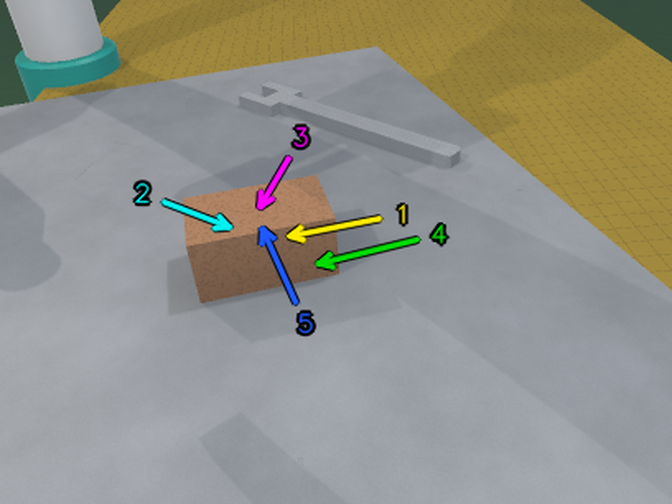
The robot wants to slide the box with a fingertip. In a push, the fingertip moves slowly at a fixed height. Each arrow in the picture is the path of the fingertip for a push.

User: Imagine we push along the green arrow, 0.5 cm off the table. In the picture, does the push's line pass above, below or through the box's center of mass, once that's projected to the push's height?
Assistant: Below it

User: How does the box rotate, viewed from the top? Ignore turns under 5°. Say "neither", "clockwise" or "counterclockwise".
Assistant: clockwise
